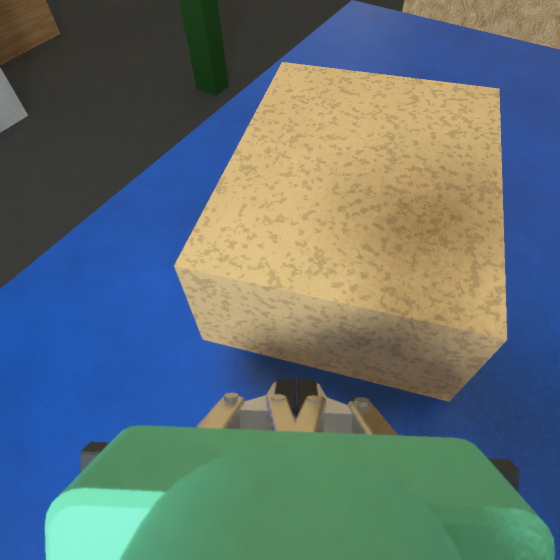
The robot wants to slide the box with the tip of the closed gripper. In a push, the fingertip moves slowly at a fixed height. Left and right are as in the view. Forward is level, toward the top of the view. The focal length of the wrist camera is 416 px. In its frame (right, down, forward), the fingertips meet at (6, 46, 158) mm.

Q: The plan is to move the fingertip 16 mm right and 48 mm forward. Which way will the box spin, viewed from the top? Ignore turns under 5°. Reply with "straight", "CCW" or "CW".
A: straight
